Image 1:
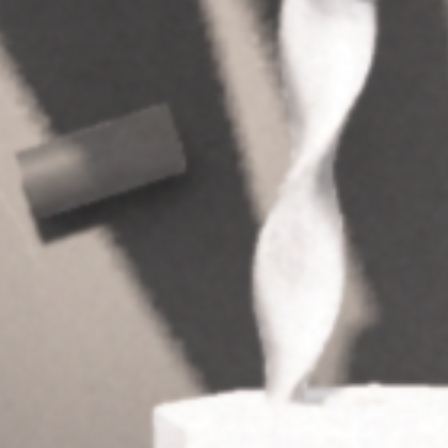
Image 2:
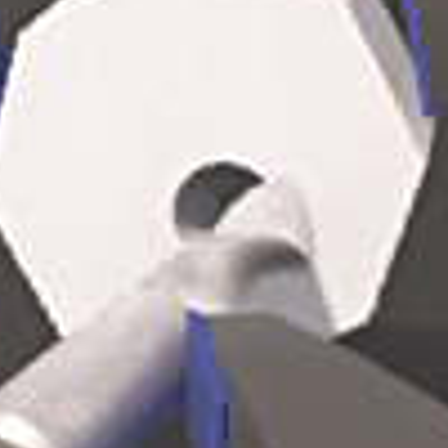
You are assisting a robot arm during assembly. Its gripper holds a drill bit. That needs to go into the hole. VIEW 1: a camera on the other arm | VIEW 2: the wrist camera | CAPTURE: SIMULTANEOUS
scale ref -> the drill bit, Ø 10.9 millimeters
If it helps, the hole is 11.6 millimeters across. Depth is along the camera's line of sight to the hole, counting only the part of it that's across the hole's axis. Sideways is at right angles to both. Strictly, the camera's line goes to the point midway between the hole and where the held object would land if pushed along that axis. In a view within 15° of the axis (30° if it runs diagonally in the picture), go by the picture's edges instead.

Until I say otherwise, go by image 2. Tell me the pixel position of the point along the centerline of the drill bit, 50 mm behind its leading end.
(136, 361)
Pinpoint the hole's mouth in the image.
(224, 213)
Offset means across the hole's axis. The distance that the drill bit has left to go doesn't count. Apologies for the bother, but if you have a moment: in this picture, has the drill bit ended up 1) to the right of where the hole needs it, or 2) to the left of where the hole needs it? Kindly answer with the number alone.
1
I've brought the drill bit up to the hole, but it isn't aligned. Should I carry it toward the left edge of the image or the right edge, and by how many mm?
The left edge, 6.7 mm
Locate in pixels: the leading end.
(288, 224)
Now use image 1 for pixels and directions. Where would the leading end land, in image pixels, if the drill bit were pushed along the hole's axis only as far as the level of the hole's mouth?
(284, 401)
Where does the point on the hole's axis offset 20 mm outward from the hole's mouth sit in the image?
(338, 229)
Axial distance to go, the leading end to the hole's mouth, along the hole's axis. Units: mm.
0.6 mm
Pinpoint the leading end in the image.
(284, 396)
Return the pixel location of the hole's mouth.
(339, 402)
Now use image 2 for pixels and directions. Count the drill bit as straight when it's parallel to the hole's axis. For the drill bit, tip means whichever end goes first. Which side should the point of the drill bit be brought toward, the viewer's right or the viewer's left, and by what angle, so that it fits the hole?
The viewer's left, 9°
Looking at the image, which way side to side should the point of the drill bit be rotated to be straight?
Left
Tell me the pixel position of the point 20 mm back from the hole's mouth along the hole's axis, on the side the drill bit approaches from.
(196, 270)
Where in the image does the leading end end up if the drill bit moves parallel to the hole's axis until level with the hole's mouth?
(288, 223)
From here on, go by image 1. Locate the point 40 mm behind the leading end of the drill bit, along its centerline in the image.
(325, 44)
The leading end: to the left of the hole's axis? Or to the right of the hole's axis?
left
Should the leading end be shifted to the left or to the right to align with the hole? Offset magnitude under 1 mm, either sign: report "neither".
right
